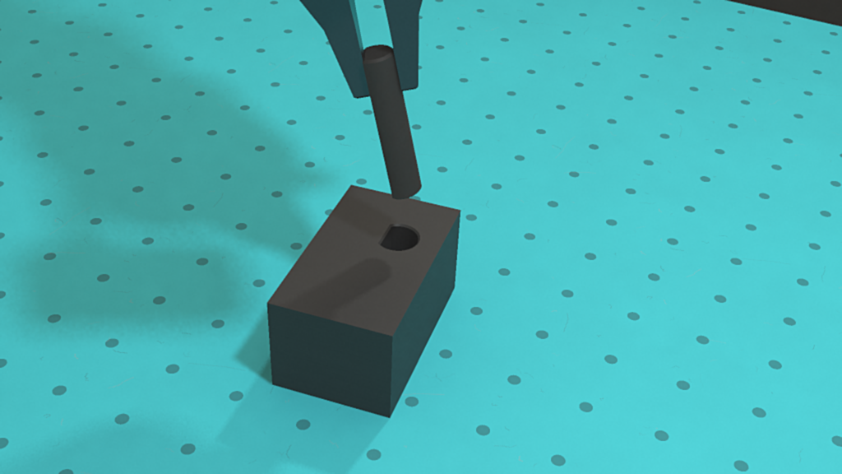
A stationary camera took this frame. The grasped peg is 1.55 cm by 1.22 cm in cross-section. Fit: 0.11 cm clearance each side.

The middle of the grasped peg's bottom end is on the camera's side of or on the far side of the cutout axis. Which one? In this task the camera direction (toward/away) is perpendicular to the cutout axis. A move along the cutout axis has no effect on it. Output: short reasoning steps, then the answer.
Tip at (403, 190), cutout at (397, 237)
Gap along the axis ≈ 27.5 mm
Pushed straight in, it lands at (401, 243)
Its miss has a component of 6.3 px towards the camera
Scale that way ≈ 1.43 px/mm
Offset = 6.3 / 1.43 = 4.4 mm
=> Camera's side
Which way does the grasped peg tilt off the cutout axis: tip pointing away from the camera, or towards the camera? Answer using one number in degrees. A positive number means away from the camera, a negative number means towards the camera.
-4
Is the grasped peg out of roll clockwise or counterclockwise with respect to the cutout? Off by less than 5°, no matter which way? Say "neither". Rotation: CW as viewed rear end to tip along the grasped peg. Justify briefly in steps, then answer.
Across its tip, its midline runs from (391, 192) to (415, 188)
Matched to the cutout, that would run from (392, 190) to (415, 190)
So it's rolled about 20° counterclockwise
=> Counterclockwise
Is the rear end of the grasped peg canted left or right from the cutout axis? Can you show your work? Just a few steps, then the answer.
Tip at (403, 190)
50 mm back along its center line: (380, 80)
If it were straight, that would be at (407, 82)
The difference has a component of 27.5 px left
At about 2.61 px/mm, that's 27.5 / 2.61 = 10.5 mm
Its rear end leans asin(10.5 / 50) = 12° that way, so its tip points right
=> Left
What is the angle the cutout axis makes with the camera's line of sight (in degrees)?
53
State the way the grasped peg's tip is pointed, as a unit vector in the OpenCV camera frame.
[0.17, 0.82, 0.55]
